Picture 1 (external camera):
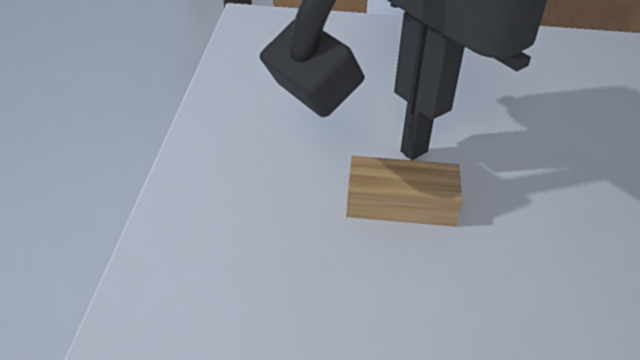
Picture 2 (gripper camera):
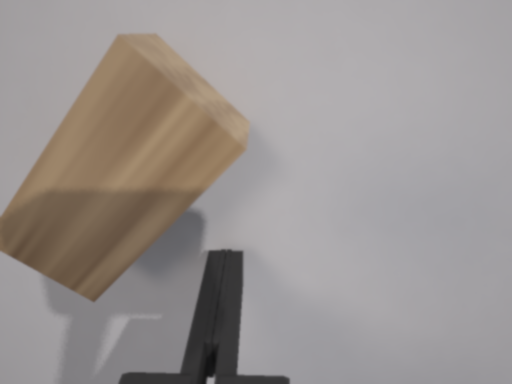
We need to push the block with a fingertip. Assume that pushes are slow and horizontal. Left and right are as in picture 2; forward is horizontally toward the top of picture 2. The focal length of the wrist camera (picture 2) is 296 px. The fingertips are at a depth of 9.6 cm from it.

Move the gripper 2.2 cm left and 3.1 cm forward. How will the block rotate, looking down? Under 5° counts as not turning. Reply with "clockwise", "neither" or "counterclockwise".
neither

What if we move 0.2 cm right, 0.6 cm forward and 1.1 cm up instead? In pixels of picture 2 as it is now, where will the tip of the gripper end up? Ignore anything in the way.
(228, 277)
